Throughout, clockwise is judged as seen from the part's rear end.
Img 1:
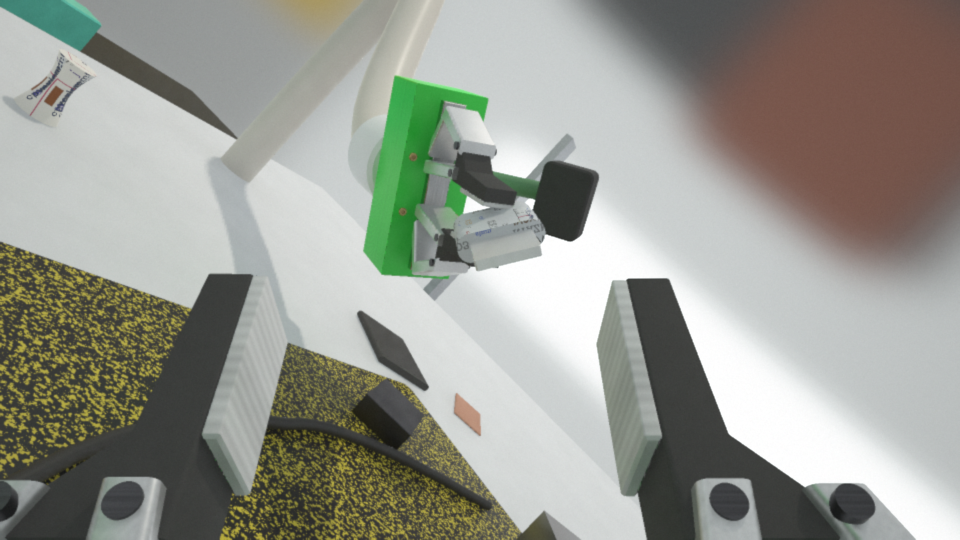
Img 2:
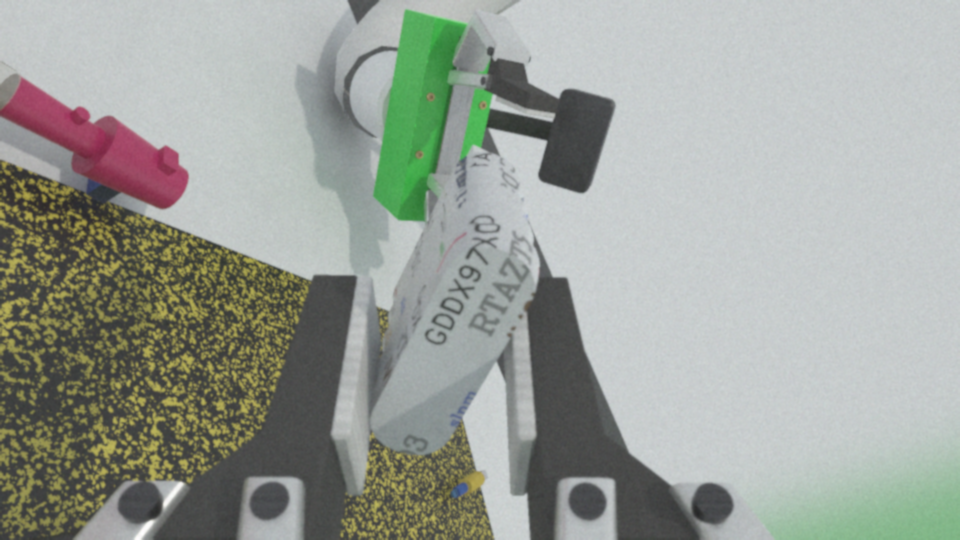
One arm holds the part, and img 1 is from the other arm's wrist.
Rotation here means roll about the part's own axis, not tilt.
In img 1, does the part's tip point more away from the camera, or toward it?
Toward

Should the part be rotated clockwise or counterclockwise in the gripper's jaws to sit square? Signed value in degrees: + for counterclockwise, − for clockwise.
+25
